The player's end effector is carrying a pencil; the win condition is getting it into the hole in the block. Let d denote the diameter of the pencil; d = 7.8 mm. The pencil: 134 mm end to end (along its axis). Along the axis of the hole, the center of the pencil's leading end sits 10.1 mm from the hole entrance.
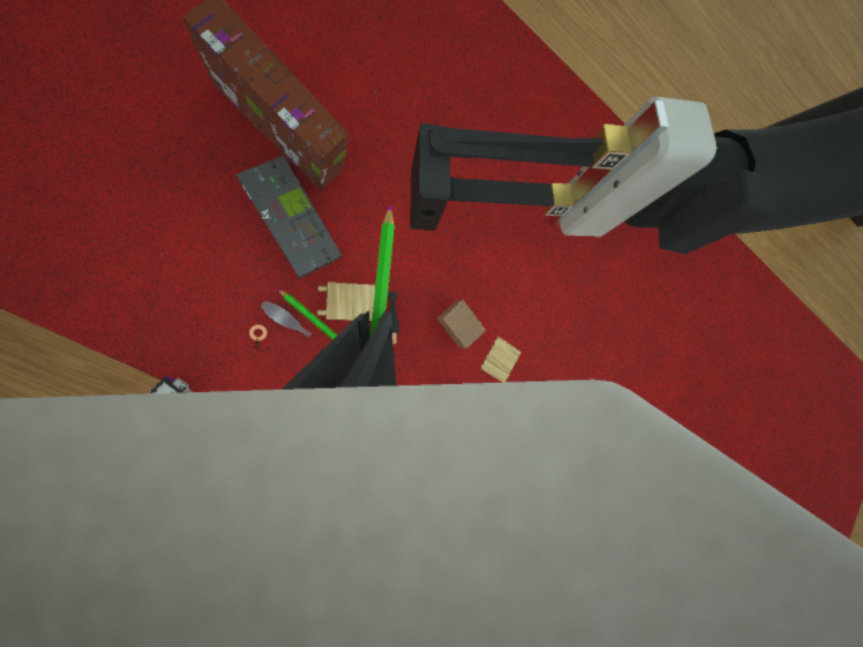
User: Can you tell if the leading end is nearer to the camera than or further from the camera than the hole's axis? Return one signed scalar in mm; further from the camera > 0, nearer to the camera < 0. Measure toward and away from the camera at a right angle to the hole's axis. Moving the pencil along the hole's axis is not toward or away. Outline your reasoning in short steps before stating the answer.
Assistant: Leading end at [390, 206], hole at [428, 214]
Gap along the axis ≈ 10.1 mm
Pushed straight in, it lands at [390, 190]
Its miss has a component of 22.4 px nearer to the camera
Scale that way ≈ 0.91 px/mm
Offset = 22.4 / 0.91 = 24.6 mm
Final answer: -24.6
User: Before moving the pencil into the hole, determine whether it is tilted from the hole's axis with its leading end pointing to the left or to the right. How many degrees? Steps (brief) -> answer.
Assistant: Leading end at [390, 206]
50 mm back along its center line: [381, 291]
If it were straight, that would be at [387, 291]
The difference has a component of 6.0 px to the left
At about 1.9 px/mm, that's 6.0 / 1.9 = 3.2 mm
Its tail end leans asin(3.2 / 50) = 4° that way, so its leading end points to the right
Final answer: right, 4 deg
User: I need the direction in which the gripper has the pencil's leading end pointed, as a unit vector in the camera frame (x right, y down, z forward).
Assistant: [0.07, -0.98, 0.20]
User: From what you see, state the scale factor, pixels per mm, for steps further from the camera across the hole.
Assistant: 0.8
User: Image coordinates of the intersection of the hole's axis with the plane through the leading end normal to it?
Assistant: [428, 228]
